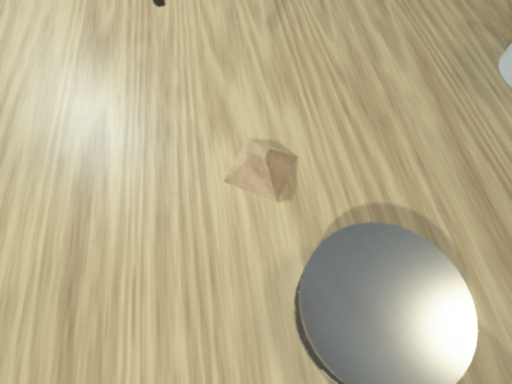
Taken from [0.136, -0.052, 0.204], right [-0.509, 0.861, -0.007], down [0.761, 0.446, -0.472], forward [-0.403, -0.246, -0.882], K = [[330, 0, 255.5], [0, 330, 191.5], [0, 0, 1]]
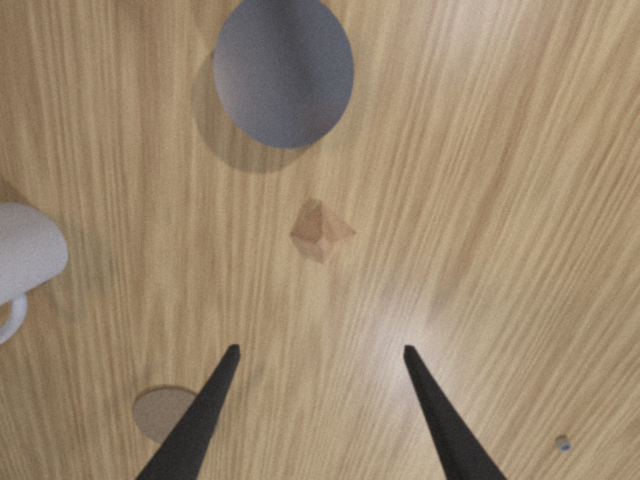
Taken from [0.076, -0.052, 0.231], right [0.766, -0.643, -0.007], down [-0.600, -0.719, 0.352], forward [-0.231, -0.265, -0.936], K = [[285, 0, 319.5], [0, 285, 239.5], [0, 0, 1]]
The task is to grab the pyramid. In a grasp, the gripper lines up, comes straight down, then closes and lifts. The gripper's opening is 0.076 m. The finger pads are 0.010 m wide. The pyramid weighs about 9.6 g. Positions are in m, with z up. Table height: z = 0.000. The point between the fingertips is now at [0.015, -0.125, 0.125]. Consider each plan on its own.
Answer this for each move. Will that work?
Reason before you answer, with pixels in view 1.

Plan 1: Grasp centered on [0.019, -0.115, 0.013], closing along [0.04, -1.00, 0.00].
Open fingertips: [218, 133] and [314, 175]
Their height above the table: 0.013 m
Way in: clear.
The fingers overlap it by 0.009 m from their tips.
They meet a corner or a slope.
That's too steep for friction to hold.
Answer: No.

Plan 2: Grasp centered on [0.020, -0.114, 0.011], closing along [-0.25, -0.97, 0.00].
Open fingertips: [229, 126] and [306, 190]
Their height above the table: 0.011 m
Way in: clear.
The fingers overlap it by 0.011 m from their tips.
They meet a corner or a slope.
That's too steep for friction to hold.
Answer: No.
